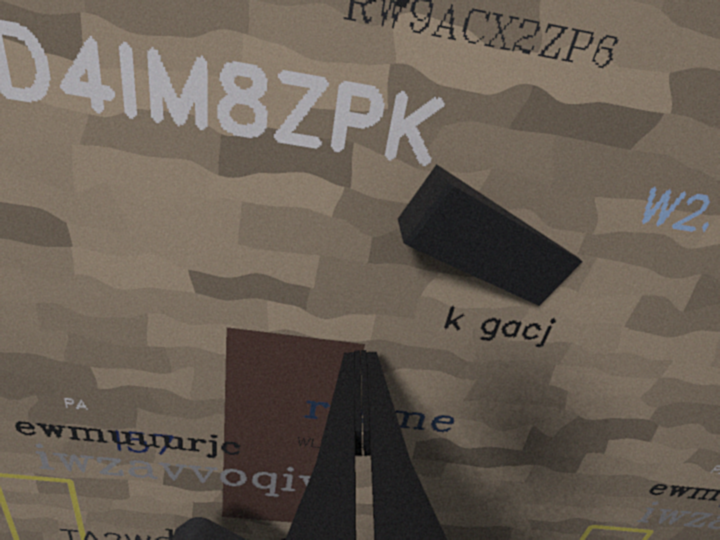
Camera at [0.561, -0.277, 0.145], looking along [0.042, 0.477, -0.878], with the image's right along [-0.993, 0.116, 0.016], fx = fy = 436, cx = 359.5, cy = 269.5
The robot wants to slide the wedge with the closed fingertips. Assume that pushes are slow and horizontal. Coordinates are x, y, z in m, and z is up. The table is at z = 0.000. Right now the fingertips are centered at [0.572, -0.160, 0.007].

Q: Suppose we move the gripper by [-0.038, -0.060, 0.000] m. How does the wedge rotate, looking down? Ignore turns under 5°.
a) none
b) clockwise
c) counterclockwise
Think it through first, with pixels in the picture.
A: The push goes from [360, 361] to [451, 212].
In the picture, it goes mostly up.
The center of mass is at [478, 235].
The push's line passes left of the center of mass.
Pushing up, left of the center of mass, turns it clockwise.
Answer: b
